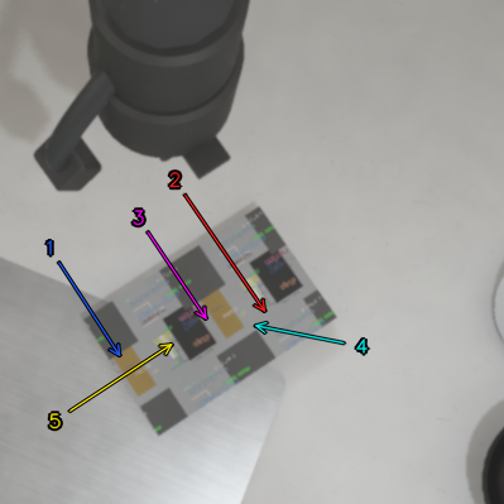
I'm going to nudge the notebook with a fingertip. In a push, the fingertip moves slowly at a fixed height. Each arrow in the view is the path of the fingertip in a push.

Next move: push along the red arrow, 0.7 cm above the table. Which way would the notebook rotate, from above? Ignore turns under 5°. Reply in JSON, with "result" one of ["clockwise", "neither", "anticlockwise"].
{"result": "clockwise"}
